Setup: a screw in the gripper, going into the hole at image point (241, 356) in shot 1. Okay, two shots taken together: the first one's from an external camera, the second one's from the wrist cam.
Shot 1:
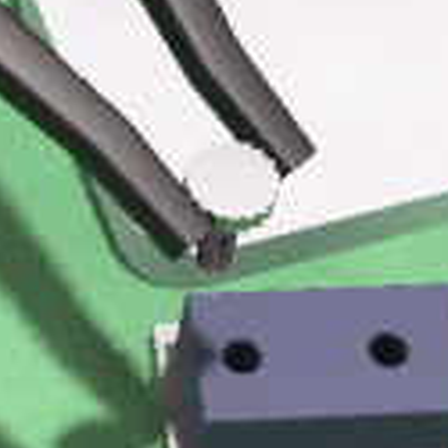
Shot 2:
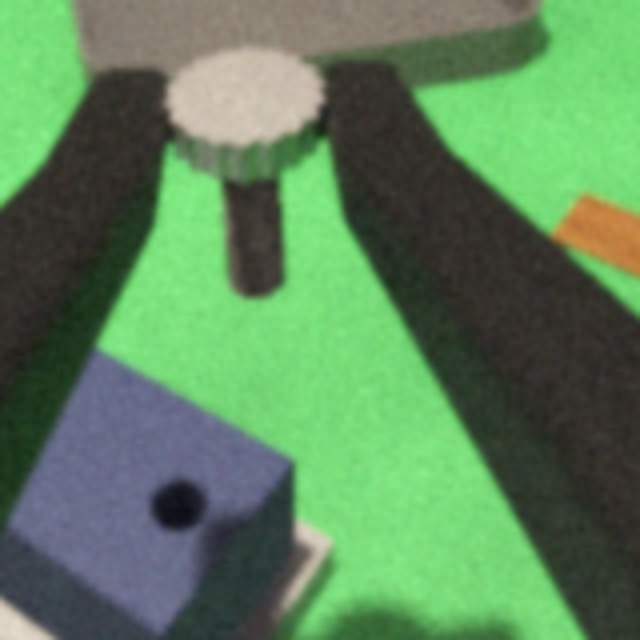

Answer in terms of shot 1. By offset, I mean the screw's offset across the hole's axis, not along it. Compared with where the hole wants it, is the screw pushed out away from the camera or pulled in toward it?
Pulled in
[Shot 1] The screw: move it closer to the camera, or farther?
Farther
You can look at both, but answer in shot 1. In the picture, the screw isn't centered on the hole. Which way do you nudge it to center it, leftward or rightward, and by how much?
Rightward, 11 mm
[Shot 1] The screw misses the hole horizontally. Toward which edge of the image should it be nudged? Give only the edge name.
right
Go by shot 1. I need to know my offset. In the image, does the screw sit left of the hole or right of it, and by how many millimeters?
Left of it, 11 mm
